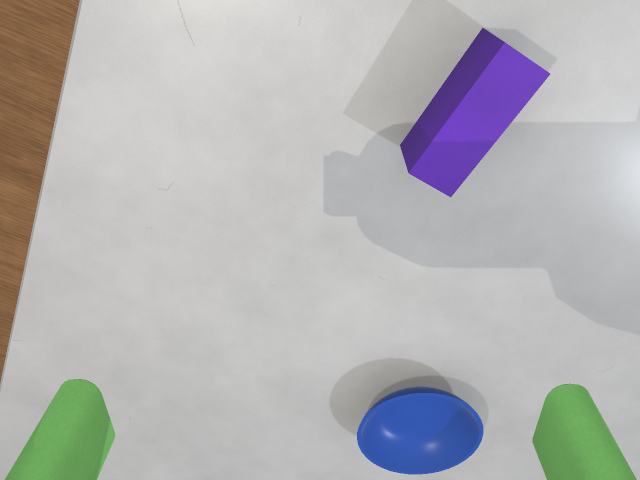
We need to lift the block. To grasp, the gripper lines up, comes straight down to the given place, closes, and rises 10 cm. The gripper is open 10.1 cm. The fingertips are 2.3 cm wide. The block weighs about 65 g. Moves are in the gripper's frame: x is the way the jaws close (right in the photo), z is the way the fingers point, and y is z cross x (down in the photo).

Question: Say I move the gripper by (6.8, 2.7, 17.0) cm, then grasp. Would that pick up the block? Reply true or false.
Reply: false

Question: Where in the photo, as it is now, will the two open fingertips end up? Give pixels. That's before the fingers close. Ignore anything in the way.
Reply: (360, 194) and (545, 194)

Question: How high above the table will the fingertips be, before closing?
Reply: 2.1 cm

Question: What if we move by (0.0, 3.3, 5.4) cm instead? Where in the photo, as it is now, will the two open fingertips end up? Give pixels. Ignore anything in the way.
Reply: (186, 353) and (466, 355)
